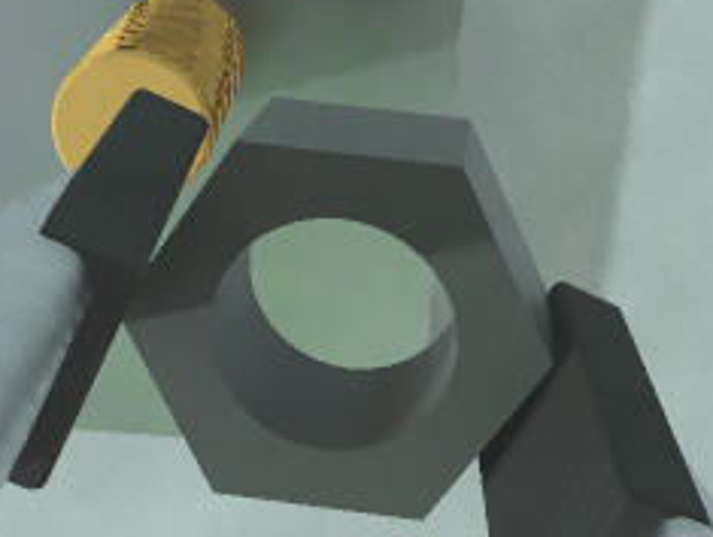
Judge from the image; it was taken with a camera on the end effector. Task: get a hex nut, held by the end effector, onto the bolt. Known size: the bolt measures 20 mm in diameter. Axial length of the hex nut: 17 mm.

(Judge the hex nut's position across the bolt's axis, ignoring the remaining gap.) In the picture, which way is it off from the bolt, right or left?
right
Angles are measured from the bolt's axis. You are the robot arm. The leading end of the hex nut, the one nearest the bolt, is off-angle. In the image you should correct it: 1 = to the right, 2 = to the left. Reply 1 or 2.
2
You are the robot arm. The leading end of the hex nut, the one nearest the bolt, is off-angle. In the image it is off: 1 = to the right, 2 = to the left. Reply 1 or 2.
1
